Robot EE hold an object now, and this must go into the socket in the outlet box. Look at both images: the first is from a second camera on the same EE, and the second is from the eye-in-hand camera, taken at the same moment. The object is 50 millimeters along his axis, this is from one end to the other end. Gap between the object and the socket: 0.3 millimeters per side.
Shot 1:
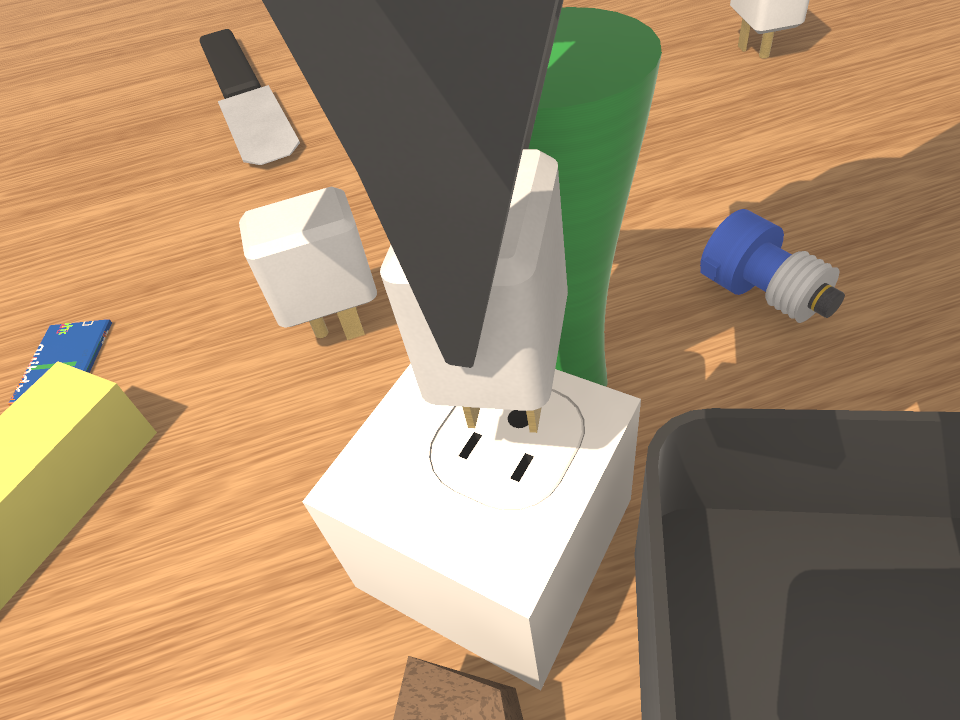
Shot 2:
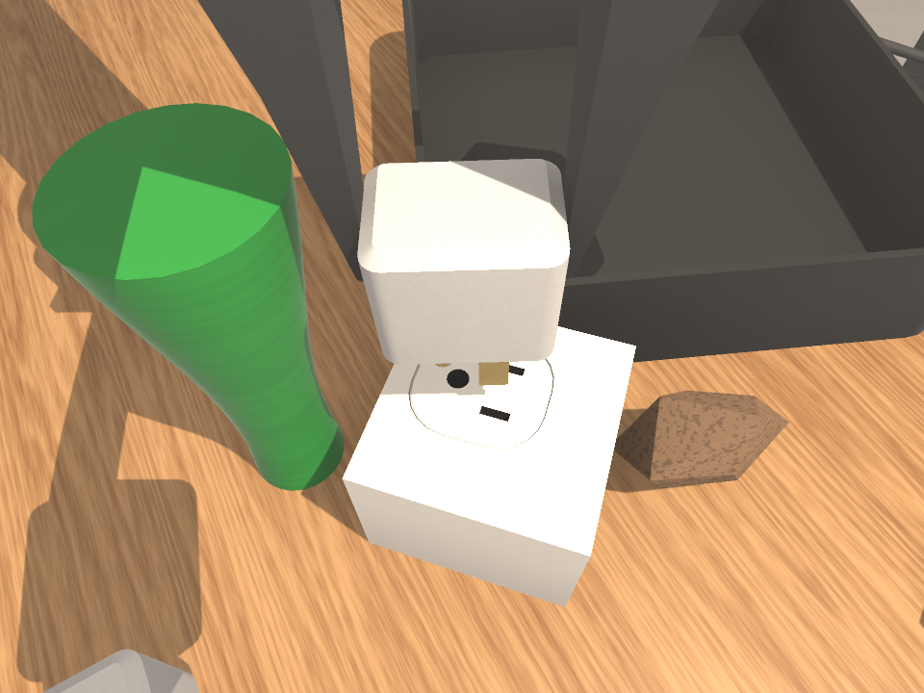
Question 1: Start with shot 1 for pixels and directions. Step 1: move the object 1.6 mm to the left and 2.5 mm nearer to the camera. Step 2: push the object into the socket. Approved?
Not yet. Twist the object 18.6° clockwise, as seen from its top. Then make that move, and guide it straight in.
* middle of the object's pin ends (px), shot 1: [509, 399]
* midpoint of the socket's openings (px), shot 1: [507, 438]
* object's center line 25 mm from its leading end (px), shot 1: [492, 313]
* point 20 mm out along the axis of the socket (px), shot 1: [498, 380]
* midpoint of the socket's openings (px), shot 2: [481, 385]
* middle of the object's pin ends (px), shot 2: [469, 358]
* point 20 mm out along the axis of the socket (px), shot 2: [482, 337]
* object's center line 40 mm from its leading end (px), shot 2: [464, 241]
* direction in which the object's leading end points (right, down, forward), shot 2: [0.03, 0.52, 0.85]
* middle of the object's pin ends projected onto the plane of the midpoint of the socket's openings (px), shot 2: [469, 382]
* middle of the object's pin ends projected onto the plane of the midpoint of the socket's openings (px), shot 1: [513, 427]
